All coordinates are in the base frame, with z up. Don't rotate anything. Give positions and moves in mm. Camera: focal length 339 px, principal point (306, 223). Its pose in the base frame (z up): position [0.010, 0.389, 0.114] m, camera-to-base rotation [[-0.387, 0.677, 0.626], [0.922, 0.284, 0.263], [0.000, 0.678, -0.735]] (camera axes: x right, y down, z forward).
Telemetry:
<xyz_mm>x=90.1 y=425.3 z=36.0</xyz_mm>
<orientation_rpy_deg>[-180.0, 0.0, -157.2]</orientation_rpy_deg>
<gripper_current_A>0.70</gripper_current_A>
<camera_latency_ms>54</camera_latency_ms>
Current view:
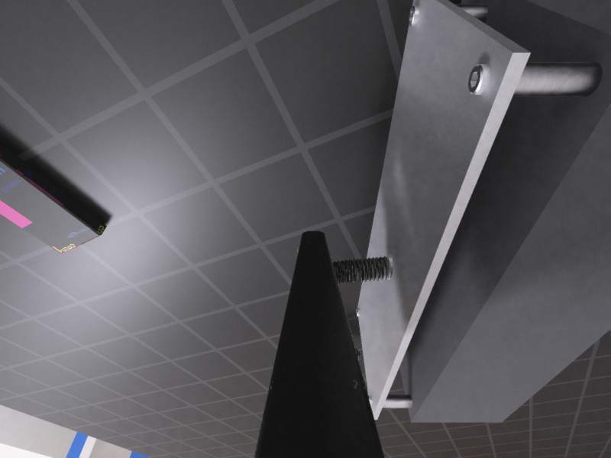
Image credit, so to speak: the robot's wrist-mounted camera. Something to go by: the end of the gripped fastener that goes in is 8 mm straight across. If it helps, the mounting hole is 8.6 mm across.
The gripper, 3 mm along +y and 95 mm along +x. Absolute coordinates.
x=185.1 y=428.3 z=36.0

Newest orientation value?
[-180.0, 0.0, -157.2]
